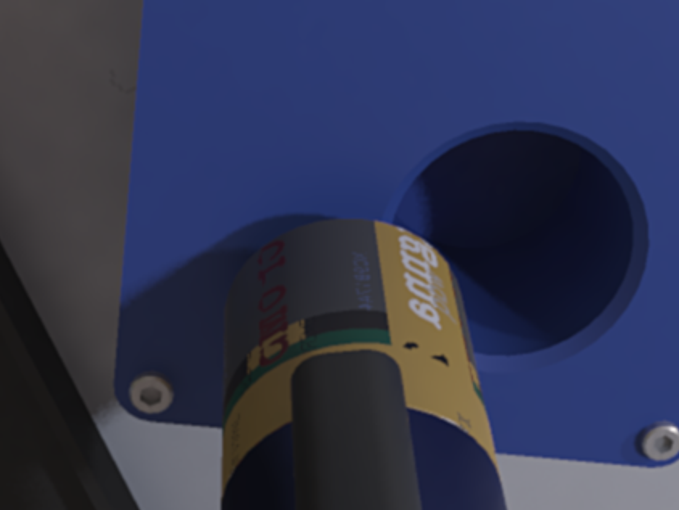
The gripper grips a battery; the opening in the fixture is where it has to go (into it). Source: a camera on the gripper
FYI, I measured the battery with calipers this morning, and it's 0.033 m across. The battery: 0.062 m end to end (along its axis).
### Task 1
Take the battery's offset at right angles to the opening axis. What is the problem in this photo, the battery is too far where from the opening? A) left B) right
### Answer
A
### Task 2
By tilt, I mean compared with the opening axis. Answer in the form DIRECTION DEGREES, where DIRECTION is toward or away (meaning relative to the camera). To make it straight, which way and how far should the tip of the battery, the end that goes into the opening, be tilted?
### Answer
away 10
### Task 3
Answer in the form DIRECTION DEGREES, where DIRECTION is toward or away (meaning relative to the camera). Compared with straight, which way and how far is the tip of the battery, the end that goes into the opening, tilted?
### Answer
toward 10
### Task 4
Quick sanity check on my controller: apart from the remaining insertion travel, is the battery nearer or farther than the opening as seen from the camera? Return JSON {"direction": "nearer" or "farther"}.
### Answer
{"direction": "farther"}
